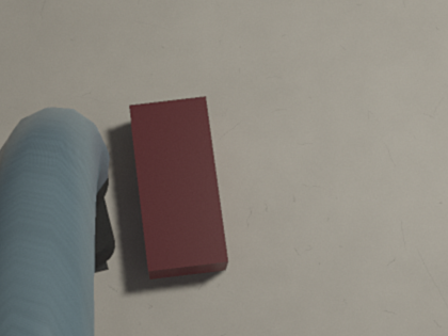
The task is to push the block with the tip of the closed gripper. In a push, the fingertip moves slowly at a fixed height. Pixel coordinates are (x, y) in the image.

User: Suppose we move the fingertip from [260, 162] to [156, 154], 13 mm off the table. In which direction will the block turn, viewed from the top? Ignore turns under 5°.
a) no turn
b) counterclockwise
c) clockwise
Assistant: b
